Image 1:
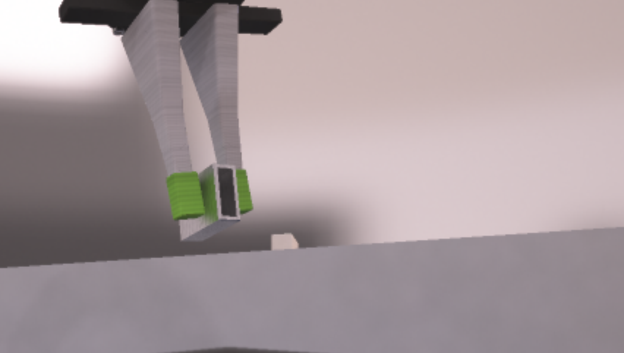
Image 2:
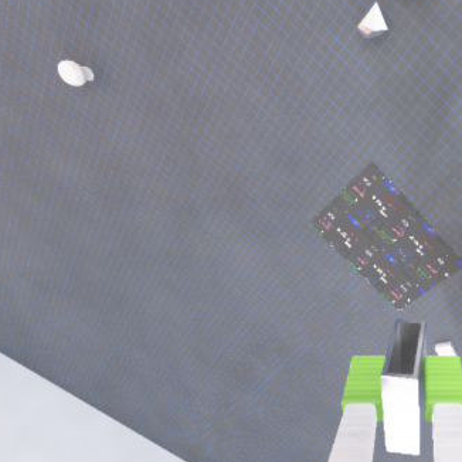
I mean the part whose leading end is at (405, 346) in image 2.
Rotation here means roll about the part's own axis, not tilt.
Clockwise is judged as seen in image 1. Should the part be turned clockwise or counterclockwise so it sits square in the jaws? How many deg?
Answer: Counterclockwise, 7°

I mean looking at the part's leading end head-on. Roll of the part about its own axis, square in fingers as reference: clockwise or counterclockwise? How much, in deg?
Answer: Clockwise, 7°

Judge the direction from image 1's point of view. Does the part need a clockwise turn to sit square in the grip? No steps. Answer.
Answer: No
